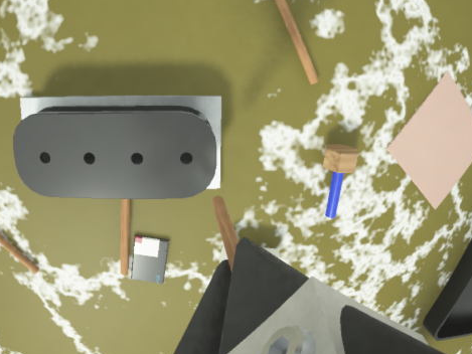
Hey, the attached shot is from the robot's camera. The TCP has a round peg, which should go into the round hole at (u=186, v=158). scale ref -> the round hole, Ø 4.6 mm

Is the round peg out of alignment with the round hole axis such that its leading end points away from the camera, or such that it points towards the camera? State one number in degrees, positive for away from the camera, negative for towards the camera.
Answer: -1.4
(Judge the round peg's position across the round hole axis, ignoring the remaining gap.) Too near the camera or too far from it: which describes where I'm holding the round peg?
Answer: Too far from it.
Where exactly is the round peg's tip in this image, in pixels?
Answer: (217, 201)
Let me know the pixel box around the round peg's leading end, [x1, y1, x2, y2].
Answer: [211, 195, 223, 206]
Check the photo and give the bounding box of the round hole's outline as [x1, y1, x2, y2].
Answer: [180, 152, 192, 164]
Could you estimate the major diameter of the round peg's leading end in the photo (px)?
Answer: 12
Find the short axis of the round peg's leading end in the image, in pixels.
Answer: 11
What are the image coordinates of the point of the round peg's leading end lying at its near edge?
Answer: (217, 195)
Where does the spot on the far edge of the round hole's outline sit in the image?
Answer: (187, 164)
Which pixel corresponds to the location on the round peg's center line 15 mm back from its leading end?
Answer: (224, 223)
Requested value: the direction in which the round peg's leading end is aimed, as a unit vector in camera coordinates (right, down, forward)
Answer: [-0.20, -0.22, 0.95]
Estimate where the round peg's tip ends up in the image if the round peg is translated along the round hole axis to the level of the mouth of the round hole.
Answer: (213, 184)
